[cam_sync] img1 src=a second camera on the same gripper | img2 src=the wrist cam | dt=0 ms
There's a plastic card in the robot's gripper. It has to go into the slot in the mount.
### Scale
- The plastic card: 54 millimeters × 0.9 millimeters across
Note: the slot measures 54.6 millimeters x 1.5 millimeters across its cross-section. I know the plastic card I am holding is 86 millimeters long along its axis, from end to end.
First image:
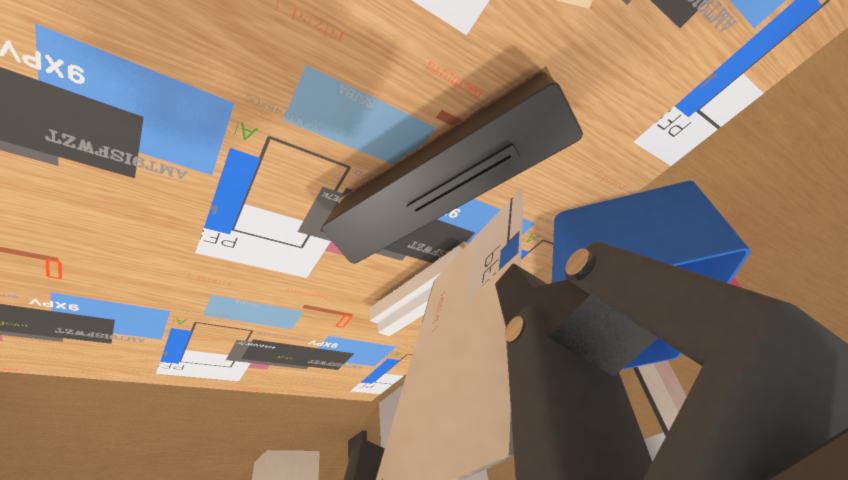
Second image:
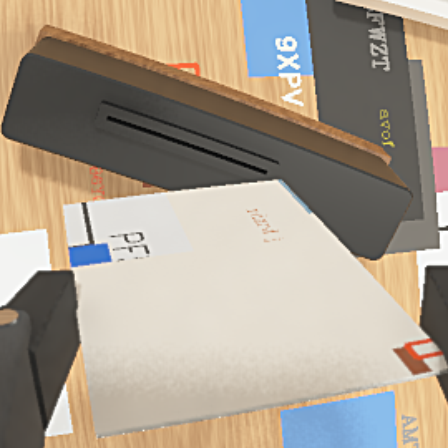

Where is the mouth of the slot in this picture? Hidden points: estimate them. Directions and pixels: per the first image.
(460, 184)
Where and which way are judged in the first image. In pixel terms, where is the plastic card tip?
(473, 239)
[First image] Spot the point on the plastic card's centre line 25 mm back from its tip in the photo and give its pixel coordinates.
(464, 286)
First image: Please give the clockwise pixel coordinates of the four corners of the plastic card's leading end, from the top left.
(518, 190), (521, 191), (437, 279), (435, 278)
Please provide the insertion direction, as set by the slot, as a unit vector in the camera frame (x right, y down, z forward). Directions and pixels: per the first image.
[0.13, -0.48, 0.87]
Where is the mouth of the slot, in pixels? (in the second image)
(188, 145)
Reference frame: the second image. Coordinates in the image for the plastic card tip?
(174, 192)
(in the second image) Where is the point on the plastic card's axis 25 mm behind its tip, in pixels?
(196, 232)
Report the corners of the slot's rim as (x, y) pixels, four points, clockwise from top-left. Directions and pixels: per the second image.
(110, 116), (265, 170), (263, 174), (108, 120)
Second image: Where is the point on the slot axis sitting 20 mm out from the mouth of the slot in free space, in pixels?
(190, 164)
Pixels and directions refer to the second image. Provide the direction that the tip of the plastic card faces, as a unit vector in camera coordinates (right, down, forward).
[-0.27, -0.47, 0.84]
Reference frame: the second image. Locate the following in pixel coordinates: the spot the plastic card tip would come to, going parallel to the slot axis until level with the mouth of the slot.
(171, 129)
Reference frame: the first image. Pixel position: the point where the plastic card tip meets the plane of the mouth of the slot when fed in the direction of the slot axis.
(476, 183)
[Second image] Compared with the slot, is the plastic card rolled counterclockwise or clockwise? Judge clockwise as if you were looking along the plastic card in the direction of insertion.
counterclockwise
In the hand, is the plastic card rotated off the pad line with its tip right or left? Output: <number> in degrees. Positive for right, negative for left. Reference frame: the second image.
-16
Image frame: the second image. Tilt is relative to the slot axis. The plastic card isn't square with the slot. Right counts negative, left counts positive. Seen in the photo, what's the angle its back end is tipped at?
-9°
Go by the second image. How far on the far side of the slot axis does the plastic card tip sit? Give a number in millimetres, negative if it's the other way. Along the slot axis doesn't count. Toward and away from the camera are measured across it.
-5.7
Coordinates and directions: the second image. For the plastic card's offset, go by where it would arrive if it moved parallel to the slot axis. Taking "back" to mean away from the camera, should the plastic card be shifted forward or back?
back
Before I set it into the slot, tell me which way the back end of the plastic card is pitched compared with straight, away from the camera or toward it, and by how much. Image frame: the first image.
Away from the camera by 8°
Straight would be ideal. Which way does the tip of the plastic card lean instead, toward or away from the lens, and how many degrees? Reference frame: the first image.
Toward the lens, 8°
